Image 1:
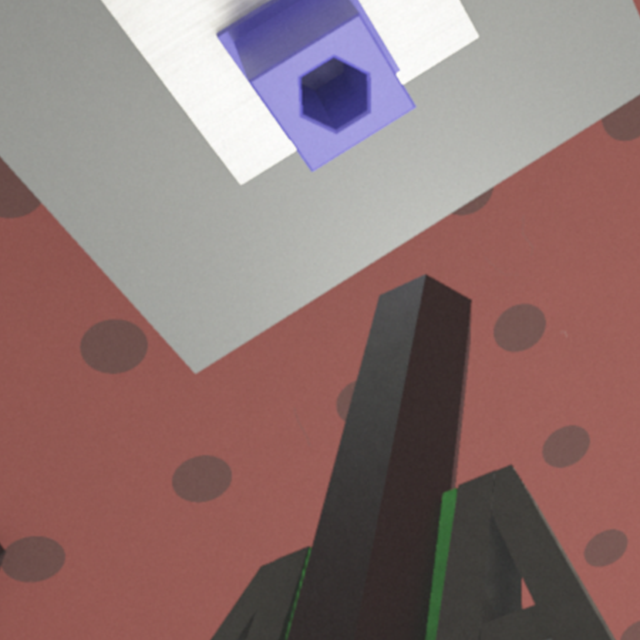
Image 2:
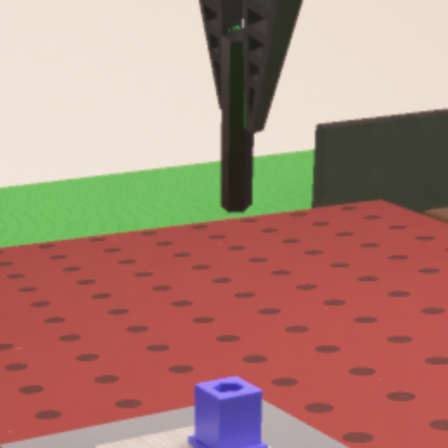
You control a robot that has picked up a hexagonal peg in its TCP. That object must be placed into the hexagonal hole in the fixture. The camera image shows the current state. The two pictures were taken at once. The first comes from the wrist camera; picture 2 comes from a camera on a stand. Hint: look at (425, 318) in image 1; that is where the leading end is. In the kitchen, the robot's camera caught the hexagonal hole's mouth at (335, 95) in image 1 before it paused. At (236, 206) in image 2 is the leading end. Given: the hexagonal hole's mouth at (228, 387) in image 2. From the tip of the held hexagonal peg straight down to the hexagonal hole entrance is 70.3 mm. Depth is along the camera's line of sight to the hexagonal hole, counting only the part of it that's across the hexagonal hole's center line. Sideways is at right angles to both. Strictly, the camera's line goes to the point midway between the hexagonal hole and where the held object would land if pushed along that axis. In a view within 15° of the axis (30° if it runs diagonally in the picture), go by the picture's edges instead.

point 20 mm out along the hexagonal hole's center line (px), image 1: (359, 138)
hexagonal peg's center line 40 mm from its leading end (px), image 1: (377, 585)
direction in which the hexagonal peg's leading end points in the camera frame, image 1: [0.01, -0.46, 0.89]
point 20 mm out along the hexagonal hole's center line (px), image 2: (229, 337)
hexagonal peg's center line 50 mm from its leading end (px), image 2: (238, 72)
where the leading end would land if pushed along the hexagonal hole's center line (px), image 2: (232, 389)
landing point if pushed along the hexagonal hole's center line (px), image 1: (316, 106)
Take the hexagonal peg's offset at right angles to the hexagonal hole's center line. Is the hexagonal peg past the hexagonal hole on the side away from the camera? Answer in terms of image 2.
No
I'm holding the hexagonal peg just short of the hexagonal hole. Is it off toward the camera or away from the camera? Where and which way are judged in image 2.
It's off toward the camera.
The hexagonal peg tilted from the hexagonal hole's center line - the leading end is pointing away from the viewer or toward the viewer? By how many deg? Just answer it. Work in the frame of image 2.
away, 20°
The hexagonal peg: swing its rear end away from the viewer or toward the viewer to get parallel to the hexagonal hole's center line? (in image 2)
away
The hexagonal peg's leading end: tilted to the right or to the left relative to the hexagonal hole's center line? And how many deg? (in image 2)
0°
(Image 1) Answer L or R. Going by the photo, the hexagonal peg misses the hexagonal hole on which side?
L
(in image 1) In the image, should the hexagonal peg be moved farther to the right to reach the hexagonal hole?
Yes
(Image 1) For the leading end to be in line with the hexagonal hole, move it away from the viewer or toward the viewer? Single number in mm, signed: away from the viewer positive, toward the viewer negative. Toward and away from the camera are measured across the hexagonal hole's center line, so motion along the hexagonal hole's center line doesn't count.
-0.3
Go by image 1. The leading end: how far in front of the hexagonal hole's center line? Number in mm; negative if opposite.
-0.3
